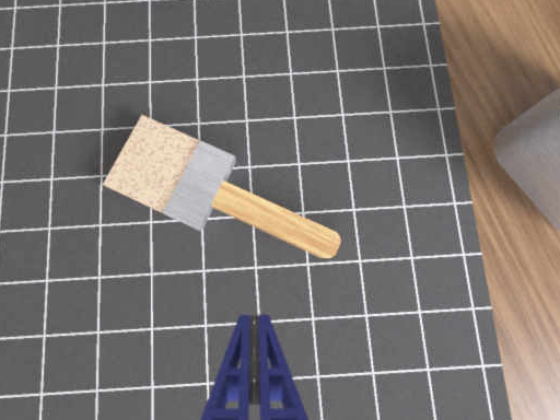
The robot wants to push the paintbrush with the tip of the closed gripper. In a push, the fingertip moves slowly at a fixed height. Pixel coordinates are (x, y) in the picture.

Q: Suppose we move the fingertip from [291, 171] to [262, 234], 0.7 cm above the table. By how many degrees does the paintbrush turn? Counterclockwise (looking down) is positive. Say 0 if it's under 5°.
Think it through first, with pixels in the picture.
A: In the picture, it goes mostly down.
The center of mass is at [206, 189].
The push's line passes right of the center of mass.
Pushing down, right of the center of mass, turns it clockwise.
Answer: -21
